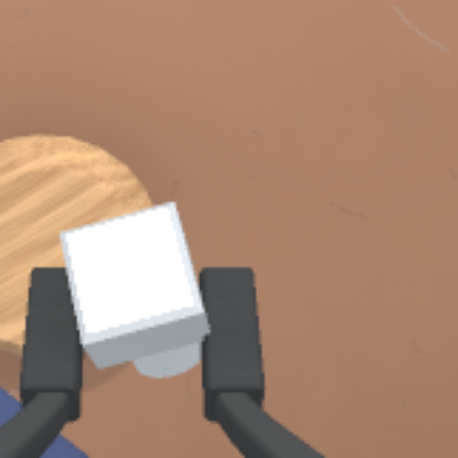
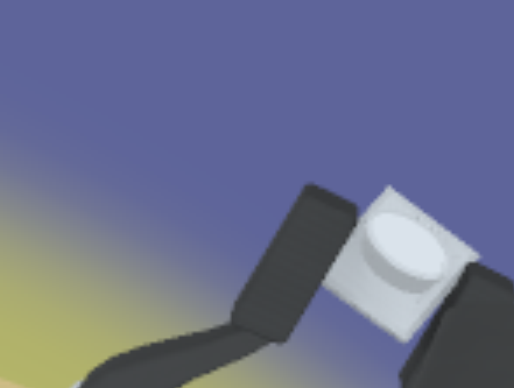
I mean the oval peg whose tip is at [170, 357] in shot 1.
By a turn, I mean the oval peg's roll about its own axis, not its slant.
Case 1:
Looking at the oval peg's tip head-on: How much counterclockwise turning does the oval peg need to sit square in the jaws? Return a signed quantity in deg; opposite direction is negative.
13
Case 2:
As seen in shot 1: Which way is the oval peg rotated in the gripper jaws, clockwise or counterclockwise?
Counterclockwise
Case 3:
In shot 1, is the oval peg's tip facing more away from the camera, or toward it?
Away
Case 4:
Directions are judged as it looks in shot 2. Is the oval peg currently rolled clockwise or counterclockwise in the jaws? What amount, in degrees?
13° clockwise
